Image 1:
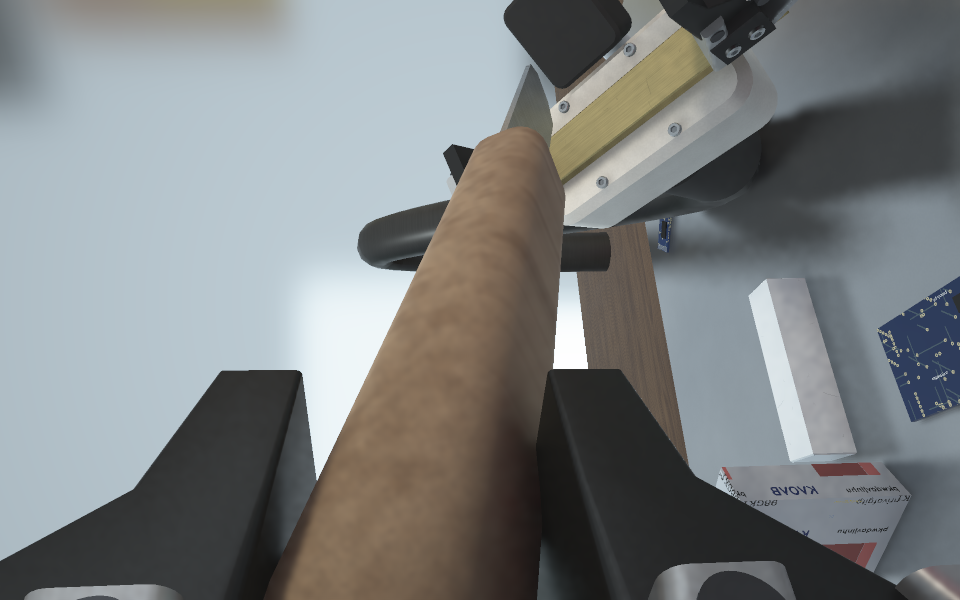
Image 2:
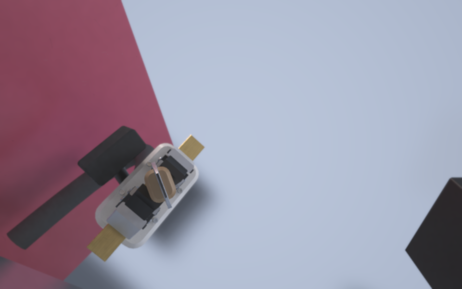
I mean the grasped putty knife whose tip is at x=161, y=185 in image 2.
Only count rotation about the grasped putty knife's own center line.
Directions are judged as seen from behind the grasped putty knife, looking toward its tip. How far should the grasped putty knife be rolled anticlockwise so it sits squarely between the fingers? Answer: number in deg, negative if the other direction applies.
-28

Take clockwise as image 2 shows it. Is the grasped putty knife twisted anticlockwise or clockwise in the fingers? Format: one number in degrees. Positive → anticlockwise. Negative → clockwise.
-28

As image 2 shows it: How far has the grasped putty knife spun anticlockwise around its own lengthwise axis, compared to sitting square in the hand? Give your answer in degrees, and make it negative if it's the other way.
-28

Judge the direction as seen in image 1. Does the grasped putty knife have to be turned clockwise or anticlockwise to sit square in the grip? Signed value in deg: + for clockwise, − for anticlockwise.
28
